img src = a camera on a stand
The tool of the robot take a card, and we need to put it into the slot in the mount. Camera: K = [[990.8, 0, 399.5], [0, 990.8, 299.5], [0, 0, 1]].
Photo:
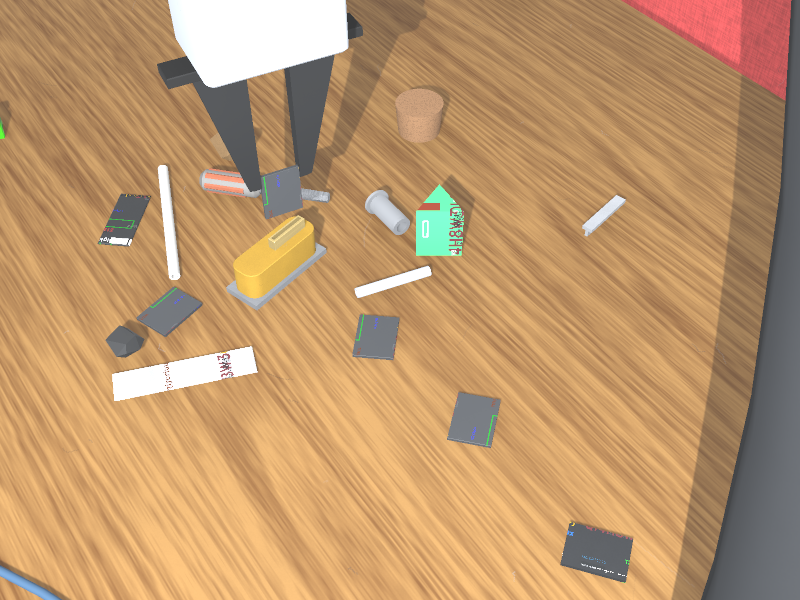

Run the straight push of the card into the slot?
Not yet. Roll the card 25° counterclockwise, as seen from its upper end. Then slide it straight in.

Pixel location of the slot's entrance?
(286, 228)

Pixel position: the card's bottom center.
(284, 212)

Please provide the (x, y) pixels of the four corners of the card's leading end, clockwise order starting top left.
(264, 217), (301, 205), (303, 207), (266, 219)

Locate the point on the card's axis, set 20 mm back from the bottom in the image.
(280, 187)

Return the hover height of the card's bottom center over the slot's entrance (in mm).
12.8

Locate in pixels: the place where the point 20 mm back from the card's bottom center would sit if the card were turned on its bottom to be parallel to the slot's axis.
(281, 187)

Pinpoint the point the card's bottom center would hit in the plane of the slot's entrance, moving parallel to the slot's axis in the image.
(286, 228)
